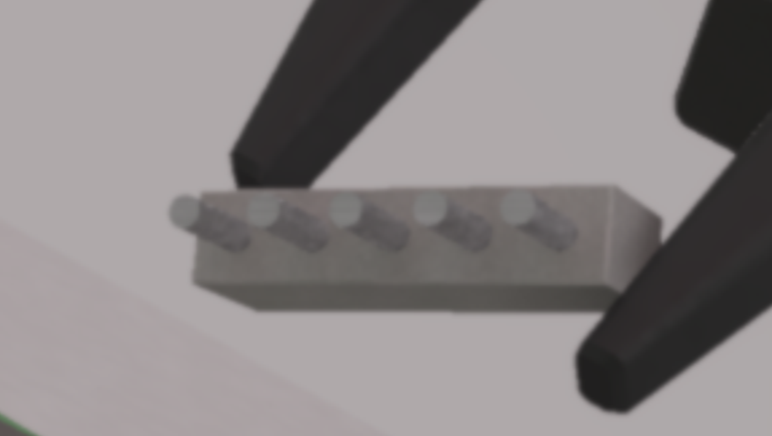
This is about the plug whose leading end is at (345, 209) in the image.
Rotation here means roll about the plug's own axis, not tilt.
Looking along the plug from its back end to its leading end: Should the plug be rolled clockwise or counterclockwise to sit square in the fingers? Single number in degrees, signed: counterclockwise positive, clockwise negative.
+26
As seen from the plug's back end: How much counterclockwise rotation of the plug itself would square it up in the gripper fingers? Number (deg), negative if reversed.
+26
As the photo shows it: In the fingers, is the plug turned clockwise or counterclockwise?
counterclockwise
